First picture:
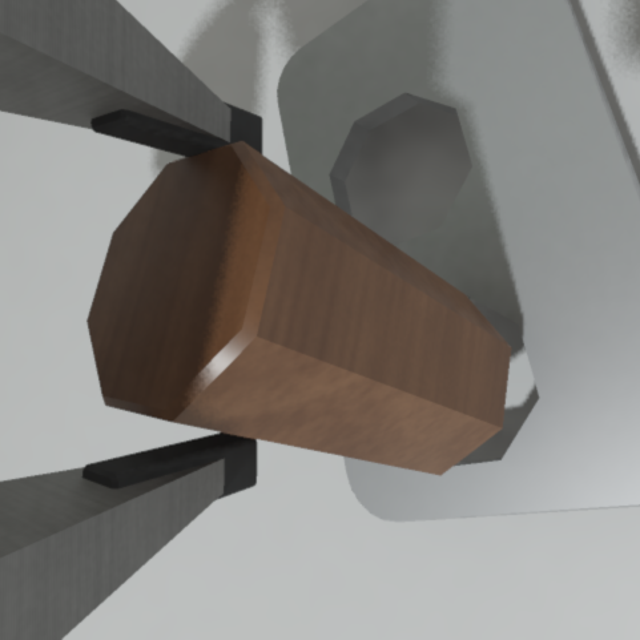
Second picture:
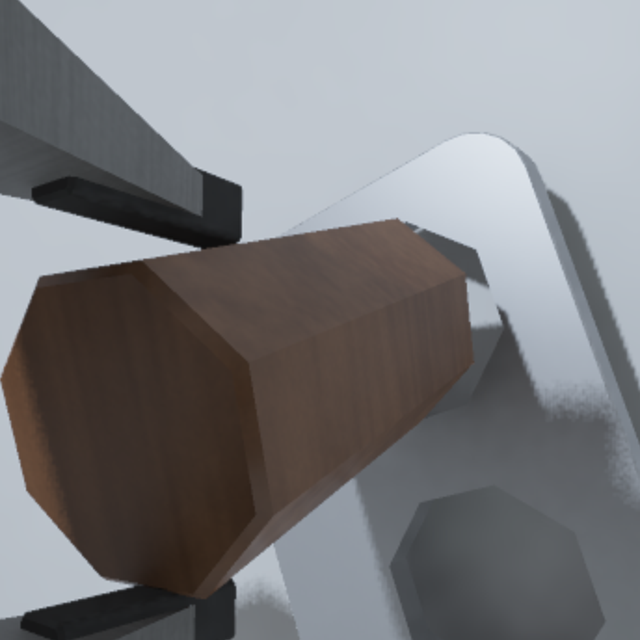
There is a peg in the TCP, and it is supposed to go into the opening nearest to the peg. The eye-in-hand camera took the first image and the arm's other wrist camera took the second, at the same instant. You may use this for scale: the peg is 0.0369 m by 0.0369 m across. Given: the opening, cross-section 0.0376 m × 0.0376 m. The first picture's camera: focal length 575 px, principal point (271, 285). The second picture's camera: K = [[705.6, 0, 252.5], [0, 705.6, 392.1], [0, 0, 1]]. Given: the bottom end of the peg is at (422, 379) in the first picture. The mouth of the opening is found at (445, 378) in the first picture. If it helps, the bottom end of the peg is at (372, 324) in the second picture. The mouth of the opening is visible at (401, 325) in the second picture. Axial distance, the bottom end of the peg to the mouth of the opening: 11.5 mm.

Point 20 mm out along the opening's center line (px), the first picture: (402, 379)
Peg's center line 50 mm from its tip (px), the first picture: (261, 312)
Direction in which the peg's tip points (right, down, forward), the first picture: [0.67, 0.32, 0.67]
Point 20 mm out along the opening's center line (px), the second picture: (350, 324)
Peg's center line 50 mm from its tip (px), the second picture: (214, 395)
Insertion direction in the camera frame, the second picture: [0.61, -0.06, 0.79]
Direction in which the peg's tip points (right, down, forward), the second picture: [0.54, -0.26, 0.80]
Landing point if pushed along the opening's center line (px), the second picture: (400, 325)
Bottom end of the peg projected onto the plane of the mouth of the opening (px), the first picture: (445, 379)
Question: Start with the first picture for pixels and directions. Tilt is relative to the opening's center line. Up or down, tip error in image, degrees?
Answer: Down 12°
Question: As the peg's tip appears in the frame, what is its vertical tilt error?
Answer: Tip tilted down
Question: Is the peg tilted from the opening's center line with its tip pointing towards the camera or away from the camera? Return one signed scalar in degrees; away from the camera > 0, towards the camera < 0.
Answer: -2
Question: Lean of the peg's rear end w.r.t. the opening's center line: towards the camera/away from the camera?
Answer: Away
